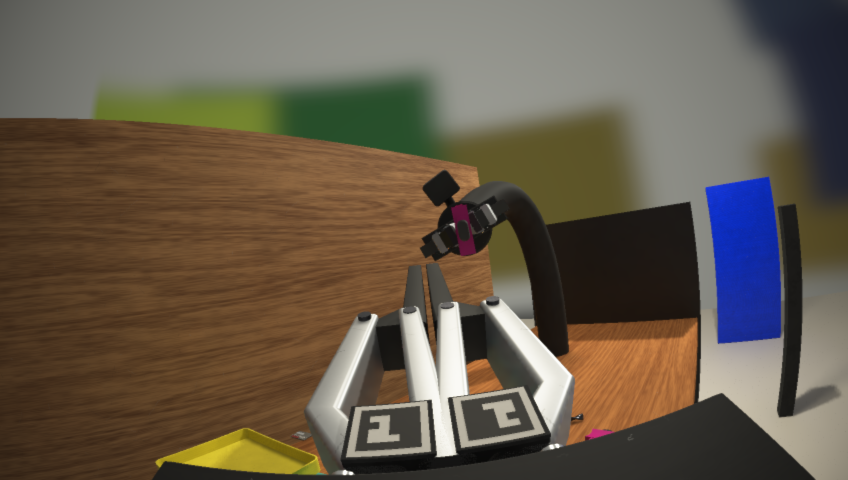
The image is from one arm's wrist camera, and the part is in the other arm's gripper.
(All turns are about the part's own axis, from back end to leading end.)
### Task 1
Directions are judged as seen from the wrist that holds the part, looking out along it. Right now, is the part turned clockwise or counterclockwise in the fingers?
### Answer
counterclockwise
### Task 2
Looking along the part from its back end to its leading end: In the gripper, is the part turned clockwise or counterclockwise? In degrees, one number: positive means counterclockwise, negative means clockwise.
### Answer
19
